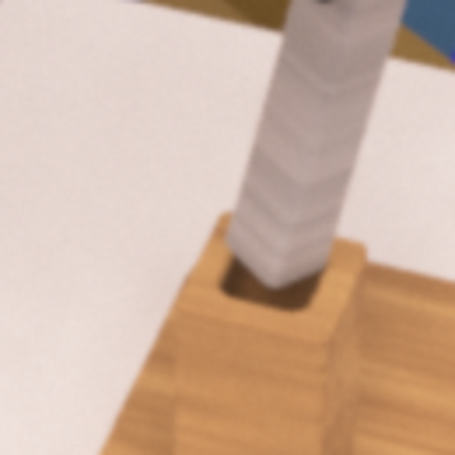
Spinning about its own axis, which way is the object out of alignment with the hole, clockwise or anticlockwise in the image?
It's out clockwise.
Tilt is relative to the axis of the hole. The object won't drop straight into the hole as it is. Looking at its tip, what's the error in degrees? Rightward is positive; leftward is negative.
-10°
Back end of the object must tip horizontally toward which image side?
Left
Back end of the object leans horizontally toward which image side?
Right
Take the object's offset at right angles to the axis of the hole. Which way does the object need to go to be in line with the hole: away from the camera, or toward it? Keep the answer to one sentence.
It needs to go toward the camera.
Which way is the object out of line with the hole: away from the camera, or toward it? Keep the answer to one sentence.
It is out of line away from the camera.
